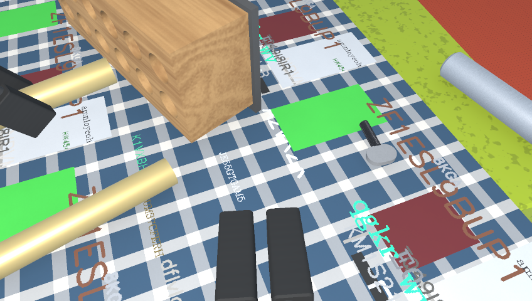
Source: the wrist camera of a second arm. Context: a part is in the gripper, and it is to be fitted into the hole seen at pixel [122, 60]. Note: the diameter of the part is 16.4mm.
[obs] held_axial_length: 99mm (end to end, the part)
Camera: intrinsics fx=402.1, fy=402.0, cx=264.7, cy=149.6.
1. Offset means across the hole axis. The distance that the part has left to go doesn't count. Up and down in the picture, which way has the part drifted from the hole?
Down

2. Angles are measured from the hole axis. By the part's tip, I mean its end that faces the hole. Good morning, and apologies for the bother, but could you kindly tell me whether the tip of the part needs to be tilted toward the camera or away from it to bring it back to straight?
Away

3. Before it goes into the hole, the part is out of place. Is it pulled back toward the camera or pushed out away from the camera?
Pulled back

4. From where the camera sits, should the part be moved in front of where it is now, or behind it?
behind

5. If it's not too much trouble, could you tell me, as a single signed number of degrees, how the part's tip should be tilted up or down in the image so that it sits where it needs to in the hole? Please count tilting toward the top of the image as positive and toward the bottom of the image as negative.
+5°

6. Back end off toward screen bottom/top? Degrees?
Toward screen top, 5°

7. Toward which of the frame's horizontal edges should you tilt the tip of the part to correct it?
Toward the top edge
